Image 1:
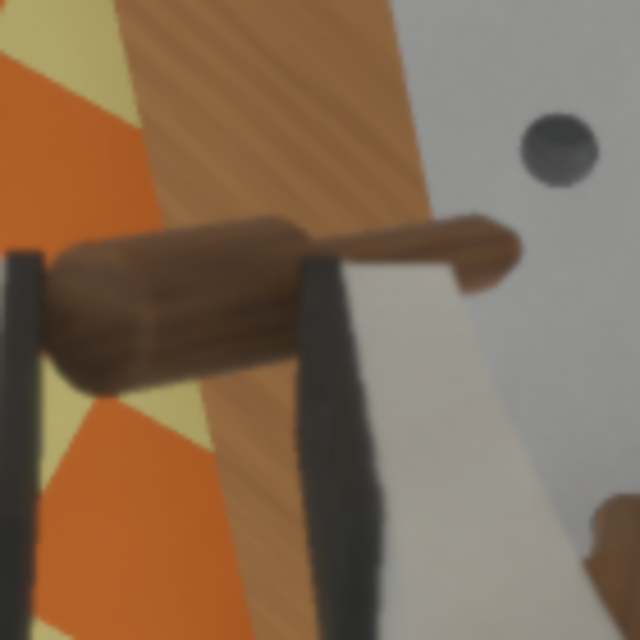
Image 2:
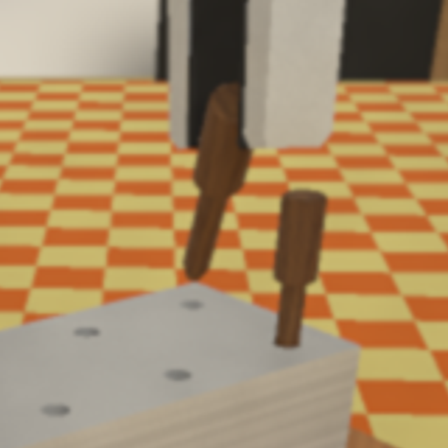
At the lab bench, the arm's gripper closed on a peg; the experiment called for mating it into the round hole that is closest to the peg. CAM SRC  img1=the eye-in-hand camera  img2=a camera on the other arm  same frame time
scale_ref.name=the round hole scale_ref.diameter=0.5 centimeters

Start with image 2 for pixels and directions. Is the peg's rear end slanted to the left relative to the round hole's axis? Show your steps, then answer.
Tip at (193, 275)
30 mm back along its center line: (229, 134)
If it were straight, that would be at (208, 81)
The difference has a component of 24.6 px to the right
At about 6.84 px/mm, that's 24.6 / 6.84 = 3.6 mm
Its rear end leans asin(3.6 / 30) = 7° that way, so its tip points to the left
=> No
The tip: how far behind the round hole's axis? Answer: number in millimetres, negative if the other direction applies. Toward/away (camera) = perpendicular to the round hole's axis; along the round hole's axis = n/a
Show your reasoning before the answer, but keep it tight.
Image 2: tip at (193, 275), round hole at (177, 375)
Image 1: tip at (503, 248), round hole at (559, 150)
Let g be the gap along the axis, d the offset away from image 2's camera, and s the offset to the right in image 2
s ≈ 1.5 mm
In image 2 it looks 16.3 mm out along the axis: 0.93 g + 0.37 d = 16.3
In image 1 it looks -1.8 mm across the axis (right is positive): 0.94 d - 0.34 s = -1.8
Solving: g = 18.1 mm, d = -1.4 mm
=> -1.4
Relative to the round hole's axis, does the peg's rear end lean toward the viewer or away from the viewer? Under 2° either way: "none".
Toward
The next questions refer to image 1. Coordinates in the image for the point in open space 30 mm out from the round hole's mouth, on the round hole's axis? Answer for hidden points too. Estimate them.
(522, 310)
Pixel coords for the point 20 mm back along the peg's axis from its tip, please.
(289, 285)
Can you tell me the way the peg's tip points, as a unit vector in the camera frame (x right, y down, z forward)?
[0.68, -0.08, 0.73]
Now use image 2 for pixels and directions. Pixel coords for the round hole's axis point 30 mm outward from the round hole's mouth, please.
(189, 199)
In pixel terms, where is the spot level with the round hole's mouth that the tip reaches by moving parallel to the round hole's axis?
(185, 378)
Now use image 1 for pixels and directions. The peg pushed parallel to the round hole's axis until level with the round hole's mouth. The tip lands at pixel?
(527, 157)
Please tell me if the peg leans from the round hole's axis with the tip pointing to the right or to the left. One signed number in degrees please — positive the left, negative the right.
-31
